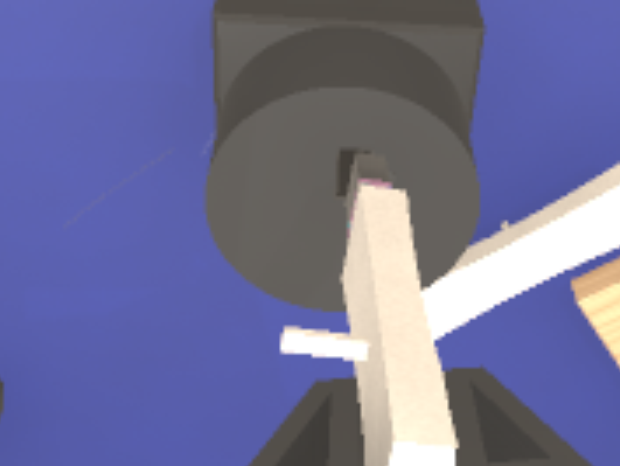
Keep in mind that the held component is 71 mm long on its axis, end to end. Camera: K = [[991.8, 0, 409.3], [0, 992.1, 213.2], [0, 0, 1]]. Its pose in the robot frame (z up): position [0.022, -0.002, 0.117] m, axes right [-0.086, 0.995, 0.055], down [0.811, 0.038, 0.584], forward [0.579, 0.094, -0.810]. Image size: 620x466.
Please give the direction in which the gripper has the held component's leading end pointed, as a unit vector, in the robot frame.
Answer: [0.18, -0.03, -0.98]
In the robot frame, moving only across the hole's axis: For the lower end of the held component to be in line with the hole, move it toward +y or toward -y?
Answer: -y
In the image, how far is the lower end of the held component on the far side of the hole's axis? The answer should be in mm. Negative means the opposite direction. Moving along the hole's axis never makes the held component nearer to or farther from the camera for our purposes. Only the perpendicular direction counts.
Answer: -0.6
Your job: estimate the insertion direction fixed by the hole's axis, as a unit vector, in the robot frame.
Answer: [0.00, 0.00, -1.00]
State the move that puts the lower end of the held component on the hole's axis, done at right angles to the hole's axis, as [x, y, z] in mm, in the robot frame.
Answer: [0.7, -1.6, 0.0]
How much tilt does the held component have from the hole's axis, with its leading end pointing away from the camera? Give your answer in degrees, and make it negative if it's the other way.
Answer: +10
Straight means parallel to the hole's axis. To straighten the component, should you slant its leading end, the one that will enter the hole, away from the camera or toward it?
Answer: toward
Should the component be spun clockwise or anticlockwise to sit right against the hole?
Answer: anticlockwise
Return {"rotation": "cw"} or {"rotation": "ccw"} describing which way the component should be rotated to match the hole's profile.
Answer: {"rotation": "ccw"}
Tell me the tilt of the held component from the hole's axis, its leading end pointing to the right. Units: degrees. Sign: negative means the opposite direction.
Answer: -3
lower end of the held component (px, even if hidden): x=365, y=179
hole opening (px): x=353, y=174
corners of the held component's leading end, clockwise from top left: x=355, y=152, x=384, y=156, x=374, y=205, x=346, y=201
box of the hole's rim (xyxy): [336, 150, 371, 198]
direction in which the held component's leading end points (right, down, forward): [-0.10, -0.43, 0.90]
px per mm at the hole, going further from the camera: 5.5
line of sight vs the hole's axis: 33 degrees
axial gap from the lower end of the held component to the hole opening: 2.1 mm
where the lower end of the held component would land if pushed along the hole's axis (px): x=364, y=171
